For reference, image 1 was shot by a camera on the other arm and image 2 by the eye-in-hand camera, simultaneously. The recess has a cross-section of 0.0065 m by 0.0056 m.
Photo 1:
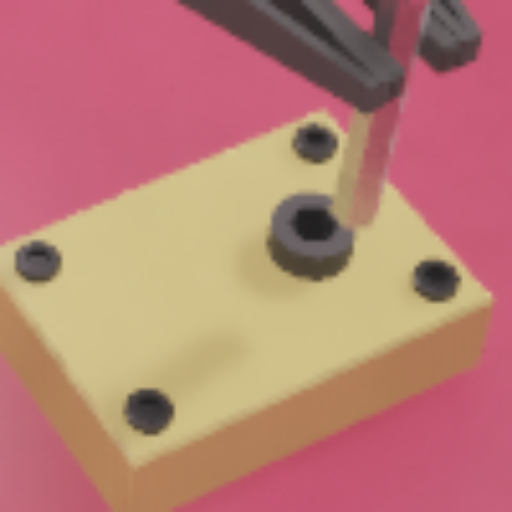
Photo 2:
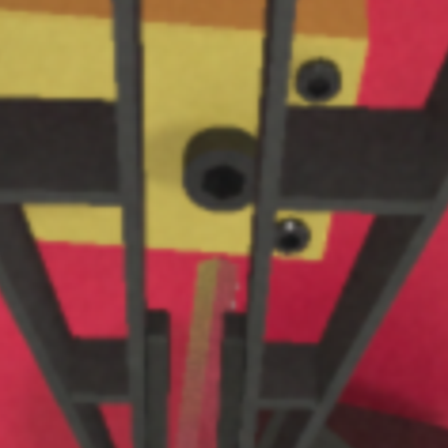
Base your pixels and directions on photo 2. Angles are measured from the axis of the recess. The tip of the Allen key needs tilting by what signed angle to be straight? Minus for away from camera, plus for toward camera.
-6°
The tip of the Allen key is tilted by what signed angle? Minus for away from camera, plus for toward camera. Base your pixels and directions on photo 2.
+6°
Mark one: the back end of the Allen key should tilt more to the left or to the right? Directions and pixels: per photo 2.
right
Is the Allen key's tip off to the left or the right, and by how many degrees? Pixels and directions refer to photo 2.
The right, 5°
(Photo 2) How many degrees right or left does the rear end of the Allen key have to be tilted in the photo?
5° right.
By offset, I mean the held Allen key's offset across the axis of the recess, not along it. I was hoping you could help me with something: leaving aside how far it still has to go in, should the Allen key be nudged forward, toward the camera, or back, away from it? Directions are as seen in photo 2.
forward
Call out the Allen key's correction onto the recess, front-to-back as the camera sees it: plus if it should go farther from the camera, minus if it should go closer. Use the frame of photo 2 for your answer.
-6.7 mm
